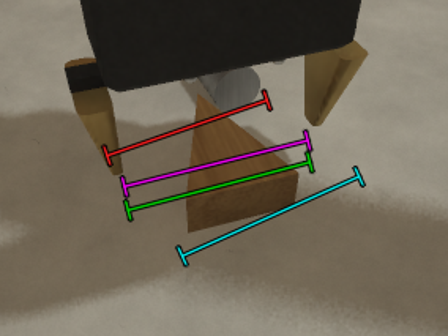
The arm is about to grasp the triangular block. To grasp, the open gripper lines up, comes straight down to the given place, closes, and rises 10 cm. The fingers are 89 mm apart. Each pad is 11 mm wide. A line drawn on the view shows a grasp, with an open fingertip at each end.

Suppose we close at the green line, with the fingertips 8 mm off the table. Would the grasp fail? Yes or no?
No
